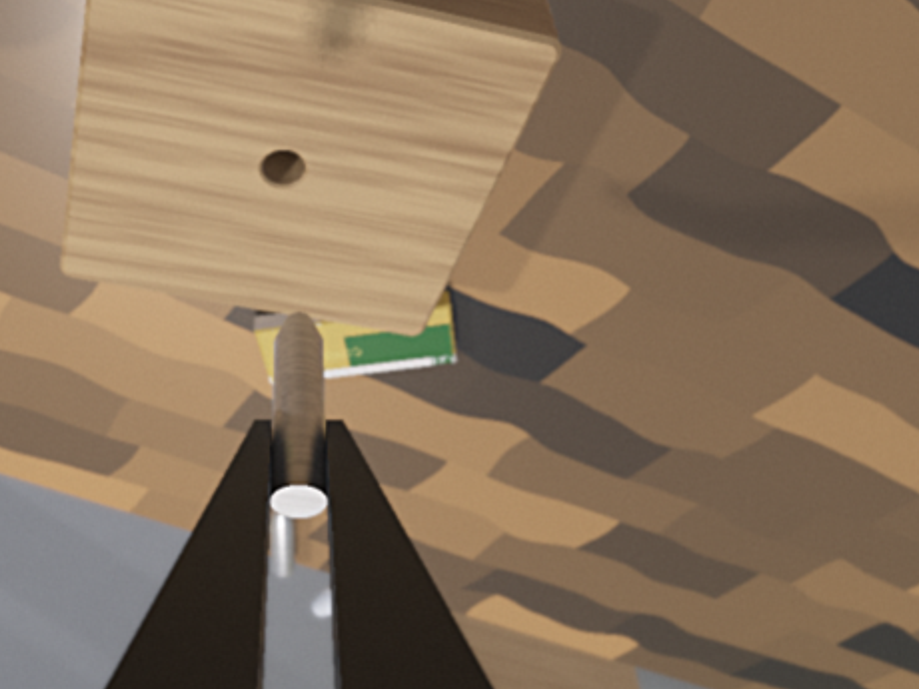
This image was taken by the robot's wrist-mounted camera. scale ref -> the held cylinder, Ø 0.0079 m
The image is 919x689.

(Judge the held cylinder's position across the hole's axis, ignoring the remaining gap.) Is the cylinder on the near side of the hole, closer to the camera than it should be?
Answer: Yes
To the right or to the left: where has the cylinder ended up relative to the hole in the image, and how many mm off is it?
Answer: To the right, 2.9 mm
